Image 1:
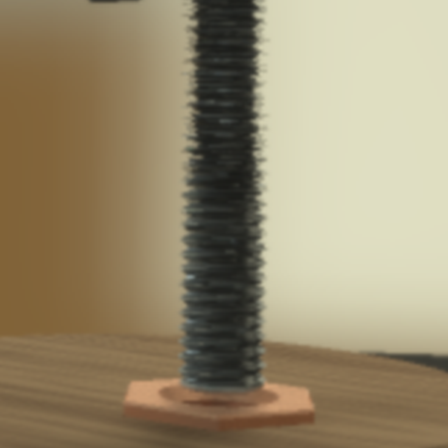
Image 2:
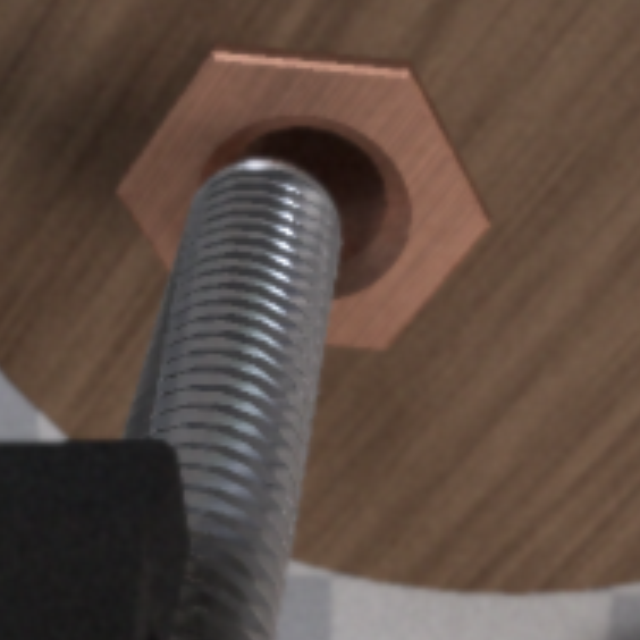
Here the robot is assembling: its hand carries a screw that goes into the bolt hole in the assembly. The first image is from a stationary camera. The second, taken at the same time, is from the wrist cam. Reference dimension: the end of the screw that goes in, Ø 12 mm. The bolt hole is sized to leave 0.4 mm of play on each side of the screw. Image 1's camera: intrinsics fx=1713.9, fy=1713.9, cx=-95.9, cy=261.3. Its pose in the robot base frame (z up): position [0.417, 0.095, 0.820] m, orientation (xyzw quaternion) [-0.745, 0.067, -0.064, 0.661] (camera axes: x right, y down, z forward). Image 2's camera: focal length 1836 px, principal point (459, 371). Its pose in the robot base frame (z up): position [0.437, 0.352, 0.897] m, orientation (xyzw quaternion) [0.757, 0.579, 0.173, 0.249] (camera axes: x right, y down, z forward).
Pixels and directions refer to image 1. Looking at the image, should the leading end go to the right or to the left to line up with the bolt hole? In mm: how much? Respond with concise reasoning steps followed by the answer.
Leading end at (221, 386), bolt hole at (218, 394)
Gap along the axis ≈ 1.7 mm
Pushed straight in, it lands at (221, 398)
Its miss has a component of 3.1 px to the right
Scale that way ≈ 7.36 px/mm
Offset = 3.1 / 7.36 = 0.4 mm
Answer: 0.4 mm left
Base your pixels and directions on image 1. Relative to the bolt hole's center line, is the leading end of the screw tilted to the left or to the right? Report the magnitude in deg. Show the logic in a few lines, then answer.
Leading end at (221, 386)
50 mm back along its center line: (225, 18)
If it were straight, that would be at (232, 18)
The difference has a component of 6.2 px to the left
At about 7.6 px/mm, that's 6.2 / 7.6 = 0.8 mm
Its back end leans asin(0.8 / 50) = 1° that way, so its leading end points to the right
Answer: 1 degree right
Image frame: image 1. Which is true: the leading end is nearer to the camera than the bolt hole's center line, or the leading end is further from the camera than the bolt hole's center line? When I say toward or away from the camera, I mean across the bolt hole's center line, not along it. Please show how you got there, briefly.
Image 1: leading end at (221, 386), bolt hole at (218, 394)
Image 2: leading end at (265, 223), bolt hole at (303, 211)
Let g be the gap along the axis, d the offset away from image 1's camera, and s the offset to the right in image 1
s ≈ 0.4 mm
In image 1 it looks 1.1 mm out along the axis: 0.98 g + 0.19 d = 1.1
In image 2 it looks -2.7 mm across the axis (right is positive): 0.99 d + 0.11 s = -2.7
Solving: g = 1.7 mm, d = -2.8 mm
Answer: Nearer
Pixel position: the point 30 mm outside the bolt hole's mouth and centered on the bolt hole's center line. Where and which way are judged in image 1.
(224, 179)
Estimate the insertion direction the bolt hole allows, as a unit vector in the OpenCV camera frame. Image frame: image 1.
[-0.01, 0.99, 0.12]
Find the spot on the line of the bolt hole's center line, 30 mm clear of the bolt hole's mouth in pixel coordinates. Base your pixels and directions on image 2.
(259, 447)
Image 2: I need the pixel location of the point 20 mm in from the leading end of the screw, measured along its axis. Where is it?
(232, 369)
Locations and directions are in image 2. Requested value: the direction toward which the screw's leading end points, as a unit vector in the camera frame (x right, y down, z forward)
[0.03, -0.56, 0.83]
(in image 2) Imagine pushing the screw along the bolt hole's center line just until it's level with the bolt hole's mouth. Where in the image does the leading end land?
(268, 212)
